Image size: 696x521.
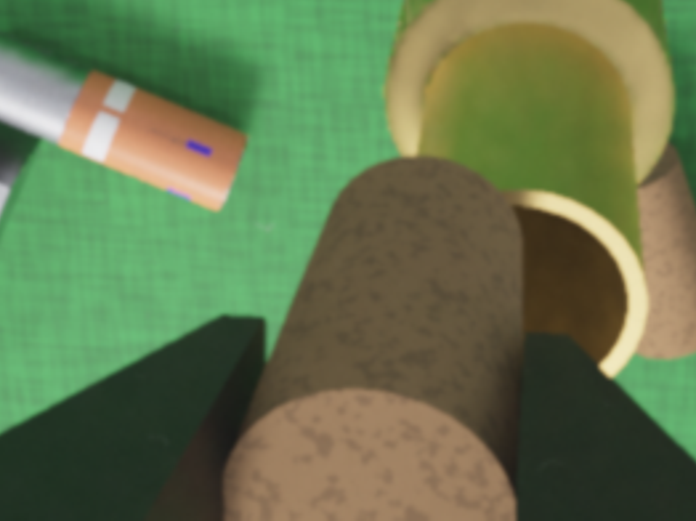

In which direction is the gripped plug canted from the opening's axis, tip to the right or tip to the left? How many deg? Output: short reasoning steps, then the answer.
Tip at [423, 243]
30 mm back along its center line: [374, 482]
If it were straight, that would be at [384, 489]
The difference has a component of 10.5 px to the left
At about 14.63 px/mm, that's 10.5 / 14.63 = 0.7 mm
Its tail end leans asin(0.7 / 30) = 1° that way, so its tip points to the right
Answer: Right, 1°

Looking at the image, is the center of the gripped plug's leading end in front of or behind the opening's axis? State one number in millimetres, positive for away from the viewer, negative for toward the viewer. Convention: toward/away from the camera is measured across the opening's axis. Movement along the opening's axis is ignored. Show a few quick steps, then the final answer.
Tip at [423, 243], opening at [518, 301]
Gap along the axis ≈ 2.1 mm
Pushed straight in, it lands at [425, 230]
Its miss has a component of 60.2 px toward the viewer
Scale that way ≈ 9.68 px/mm
Offset = 60.2 / 9.68 = 6.2 mm
Answer: -6.2

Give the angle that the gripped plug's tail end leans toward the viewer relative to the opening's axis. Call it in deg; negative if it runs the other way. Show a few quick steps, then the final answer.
If it were straight, the gripped plug would be seen about 33° from end-on
It's seen about 33° from end-on
Its tail end leans 33 - 33 = 0°
Answer: 0

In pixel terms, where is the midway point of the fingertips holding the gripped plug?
[394, 368]

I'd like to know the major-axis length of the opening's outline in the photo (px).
221 px

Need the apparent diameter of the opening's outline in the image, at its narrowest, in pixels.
186 px

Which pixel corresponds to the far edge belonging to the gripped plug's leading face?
[415, 328]

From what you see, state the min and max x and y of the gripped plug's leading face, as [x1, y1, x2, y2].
[325, 155, 522, 328]

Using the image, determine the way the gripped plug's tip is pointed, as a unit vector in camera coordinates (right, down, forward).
[0.10, -0.31, 0.94]

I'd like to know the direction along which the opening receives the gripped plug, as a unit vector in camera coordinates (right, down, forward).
[0.08, -0.33, 0.94]

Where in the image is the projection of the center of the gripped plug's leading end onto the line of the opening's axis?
[517, 316]

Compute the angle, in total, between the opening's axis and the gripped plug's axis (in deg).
2°
